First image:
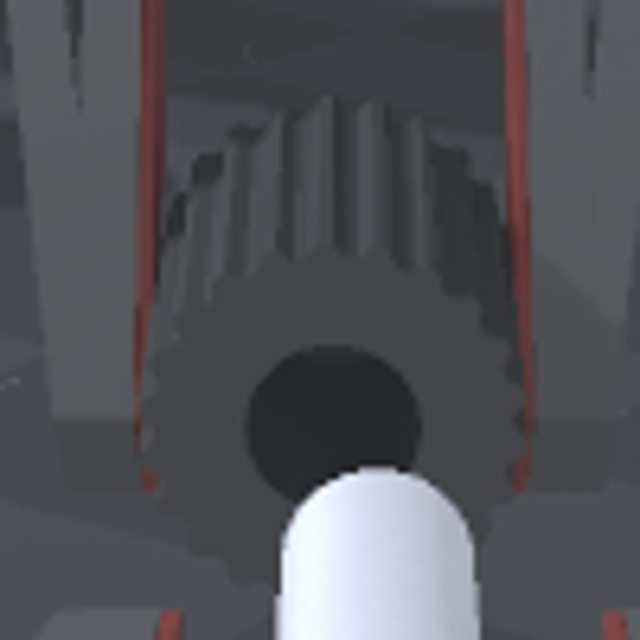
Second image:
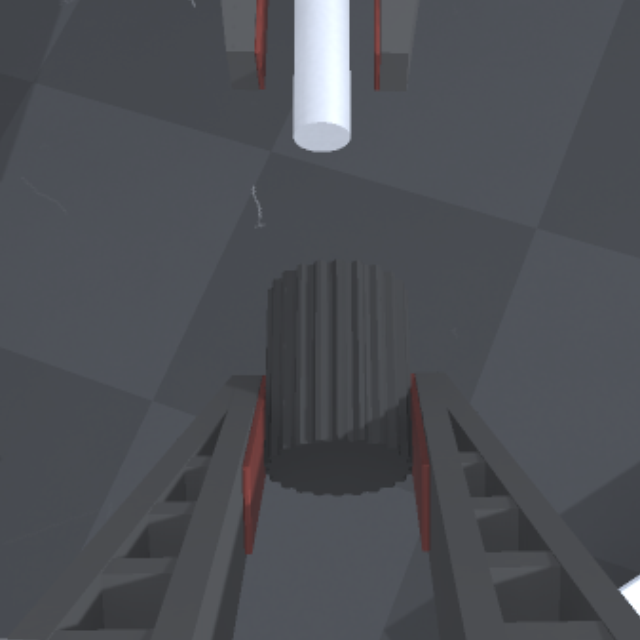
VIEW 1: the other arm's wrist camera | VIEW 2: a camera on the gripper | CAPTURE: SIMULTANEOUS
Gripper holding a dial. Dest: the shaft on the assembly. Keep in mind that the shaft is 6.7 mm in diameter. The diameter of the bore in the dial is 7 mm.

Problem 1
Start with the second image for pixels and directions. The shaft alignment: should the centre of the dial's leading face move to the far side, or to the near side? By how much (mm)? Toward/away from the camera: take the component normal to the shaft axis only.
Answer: near side, 0.3 mm
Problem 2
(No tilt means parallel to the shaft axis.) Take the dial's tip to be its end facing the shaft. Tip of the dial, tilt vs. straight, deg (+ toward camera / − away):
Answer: -6°
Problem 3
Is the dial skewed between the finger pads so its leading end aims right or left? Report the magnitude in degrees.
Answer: 0 degrees
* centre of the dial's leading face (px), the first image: (333, 428)
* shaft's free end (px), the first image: (377, 562)
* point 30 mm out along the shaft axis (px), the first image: (375, 362)
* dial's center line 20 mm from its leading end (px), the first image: (335, 268)
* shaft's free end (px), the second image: (322, 137)
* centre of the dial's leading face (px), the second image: (337, 295)
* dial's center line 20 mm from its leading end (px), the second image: (338, 464)
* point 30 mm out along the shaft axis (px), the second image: (322, 379)
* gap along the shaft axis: 20.0 mm
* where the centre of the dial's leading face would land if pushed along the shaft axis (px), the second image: (336, 138)
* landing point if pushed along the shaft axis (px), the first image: (329, 570)
